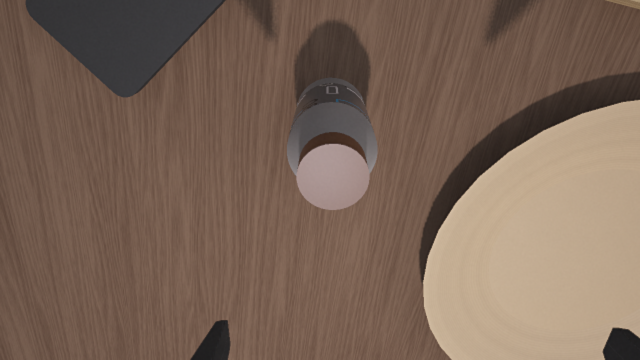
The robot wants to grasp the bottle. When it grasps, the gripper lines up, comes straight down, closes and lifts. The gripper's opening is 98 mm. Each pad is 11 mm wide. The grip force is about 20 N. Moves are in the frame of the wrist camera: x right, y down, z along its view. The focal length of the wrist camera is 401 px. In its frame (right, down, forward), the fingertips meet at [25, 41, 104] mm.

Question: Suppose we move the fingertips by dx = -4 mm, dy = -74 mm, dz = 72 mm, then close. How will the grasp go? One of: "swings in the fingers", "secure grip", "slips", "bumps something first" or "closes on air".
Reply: slips

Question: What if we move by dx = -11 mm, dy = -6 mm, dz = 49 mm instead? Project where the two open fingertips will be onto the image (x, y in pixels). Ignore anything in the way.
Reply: [230, 267] and [487, 272]
